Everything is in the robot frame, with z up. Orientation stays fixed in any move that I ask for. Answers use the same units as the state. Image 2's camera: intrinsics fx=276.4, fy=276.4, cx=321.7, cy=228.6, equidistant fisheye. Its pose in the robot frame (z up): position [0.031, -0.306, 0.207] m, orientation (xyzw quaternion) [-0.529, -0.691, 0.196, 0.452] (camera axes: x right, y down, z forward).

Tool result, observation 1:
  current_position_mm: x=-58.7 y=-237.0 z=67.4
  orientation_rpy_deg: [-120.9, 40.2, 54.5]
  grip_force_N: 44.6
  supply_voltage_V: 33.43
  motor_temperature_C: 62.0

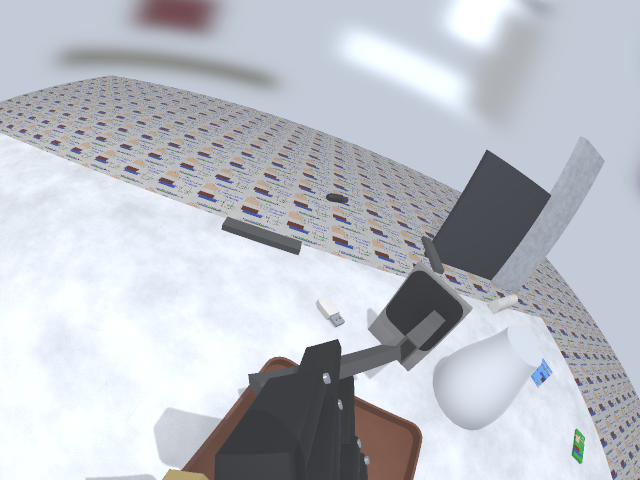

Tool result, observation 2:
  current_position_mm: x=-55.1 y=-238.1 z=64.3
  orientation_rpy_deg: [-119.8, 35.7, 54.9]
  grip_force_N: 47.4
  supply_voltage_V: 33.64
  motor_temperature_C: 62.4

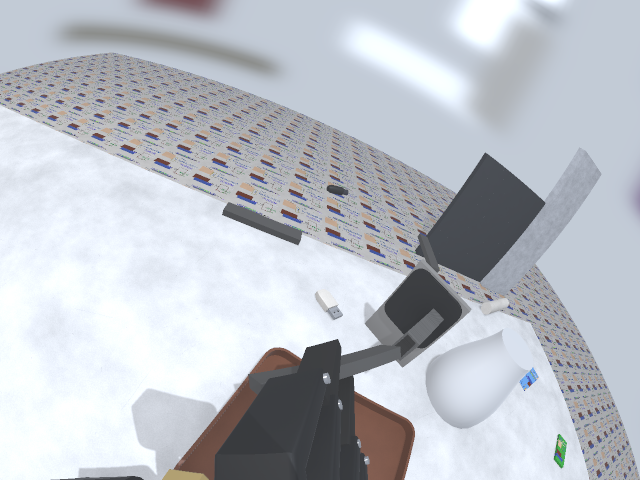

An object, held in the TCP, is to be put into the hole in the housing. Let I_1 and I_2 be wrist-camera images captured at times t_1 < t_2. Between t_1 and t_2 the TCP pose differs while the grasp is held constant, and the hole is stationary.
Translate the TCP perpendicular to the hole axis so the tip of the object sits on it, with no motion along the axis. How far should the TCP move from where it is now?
x=3.0 y=2.7 z=0.3
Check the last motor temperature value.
62.4 C
